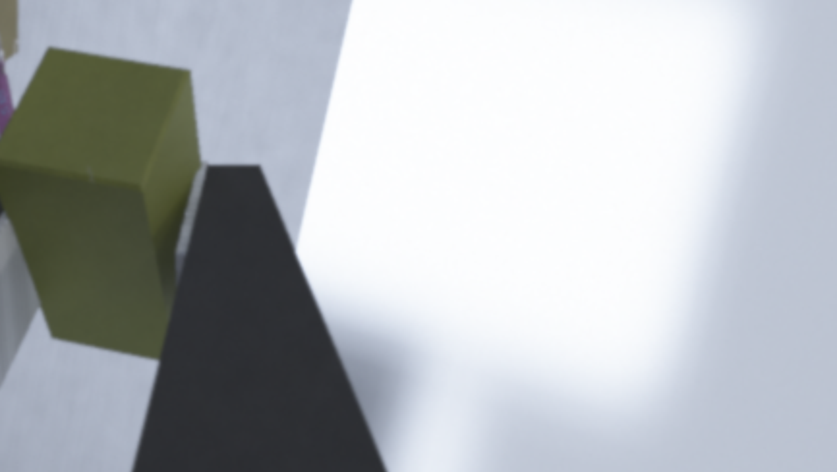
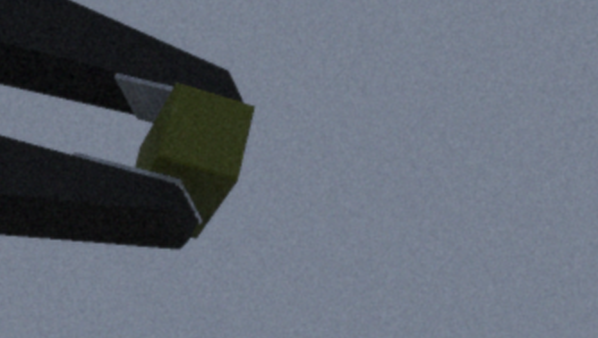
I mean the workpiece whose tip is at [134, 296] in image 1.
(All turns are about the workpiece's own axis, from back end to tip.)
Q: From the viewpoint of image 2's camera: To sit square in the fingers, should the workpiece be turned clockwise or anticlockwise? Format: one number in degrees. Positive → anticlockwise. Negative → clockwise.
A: -12
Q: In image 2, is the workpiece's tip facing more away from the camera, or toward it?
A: Toward
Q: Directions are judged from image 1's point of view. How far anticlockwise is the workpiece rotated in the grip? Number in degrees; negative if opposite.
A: -12
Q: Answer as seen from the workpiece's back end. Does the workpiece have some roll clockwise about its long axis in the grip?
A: Yes
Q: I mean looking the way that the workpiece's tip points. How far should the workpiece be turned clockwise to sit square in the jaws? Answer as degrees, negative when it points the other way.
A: -12
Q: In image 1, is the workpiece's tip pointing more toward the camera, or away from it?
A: Away
